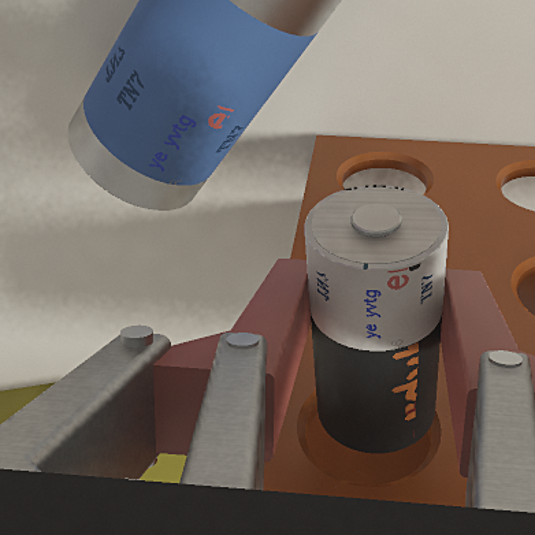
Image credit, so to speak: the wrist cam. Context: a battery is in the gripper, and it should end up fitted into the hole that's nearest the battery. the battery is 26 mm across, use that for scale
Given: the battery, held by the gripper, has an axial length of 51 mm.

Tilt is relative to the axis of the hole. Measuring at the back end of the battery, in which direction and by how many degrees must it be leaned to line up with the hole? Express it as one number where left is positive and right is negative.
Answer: -3°
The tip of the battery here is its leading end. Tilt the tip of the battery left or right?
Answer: Left
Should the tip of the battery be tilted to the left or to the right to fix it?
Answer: The tip should be tilted to the left.
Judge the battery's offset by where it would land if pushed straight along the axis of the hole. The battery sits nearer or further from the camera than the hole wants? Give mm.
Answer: Further, 3.3 mm.
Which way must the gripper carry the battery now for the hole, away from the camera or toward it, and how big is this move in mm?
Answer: Toward the camera, 3.3 mm.
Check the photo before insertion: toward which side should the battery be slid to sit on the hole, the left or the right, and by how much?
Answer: The left, 1.3 mm
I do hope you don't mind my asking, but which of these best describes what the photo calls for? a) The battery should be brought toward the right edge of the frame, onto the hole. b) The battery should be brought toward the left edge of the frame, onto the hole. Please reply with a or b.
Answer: b
